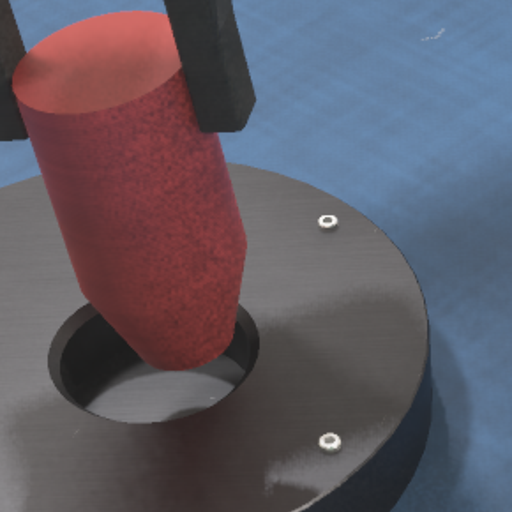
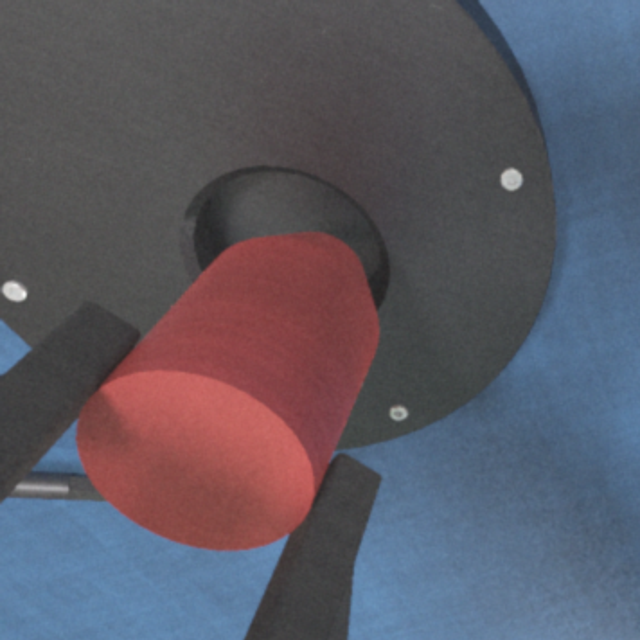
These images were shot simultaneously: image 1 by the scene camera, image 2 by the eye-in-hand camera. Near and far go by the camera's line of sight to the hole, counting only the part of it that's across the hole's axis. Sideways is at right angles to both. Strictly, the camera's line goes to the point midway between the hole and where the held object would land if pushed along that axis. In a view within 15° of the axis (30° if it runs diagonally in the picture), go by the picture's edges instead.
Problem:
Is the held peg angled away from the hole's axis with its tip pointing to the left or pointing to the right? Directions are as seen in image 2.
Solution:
right

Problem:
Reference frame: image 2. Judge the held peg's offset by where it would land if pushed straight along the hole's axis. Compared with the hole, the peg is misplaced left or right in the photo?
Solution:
Right

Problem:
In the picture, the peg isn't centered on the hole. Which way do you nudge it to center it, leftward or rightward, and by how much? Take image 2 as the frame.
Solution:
Leftward, 6 mm

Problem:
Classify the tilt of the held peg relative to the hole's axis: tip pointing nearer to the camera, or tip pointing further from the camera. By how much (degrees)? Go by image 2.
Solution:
further, 2 degrees
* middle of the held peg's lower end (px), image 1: x=186, y=339
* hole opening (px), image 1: x=153, y=349
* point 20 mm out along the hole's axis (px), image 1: x=141, y=267
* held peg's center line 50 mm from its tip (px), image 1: x=119, y=121
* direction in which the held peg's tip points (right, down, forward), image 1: [0.24, 0.79, 0.57]
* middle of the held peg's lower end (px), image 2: x=319, y=274
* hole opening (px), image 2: x=287, y=262
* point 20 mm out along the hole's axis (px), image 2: x=268, y=317
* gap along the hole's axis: 1 mm
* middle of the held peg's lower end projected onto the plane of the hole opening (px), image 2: x=320, y=270
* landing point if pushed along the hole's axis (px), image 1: x=187, y=344

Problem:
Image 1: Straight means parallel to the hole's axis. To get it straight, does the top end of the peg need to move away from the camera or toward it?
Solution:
Toward

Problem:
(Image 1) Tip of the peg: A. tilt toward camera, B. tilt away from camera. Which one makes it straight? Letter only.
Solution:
B
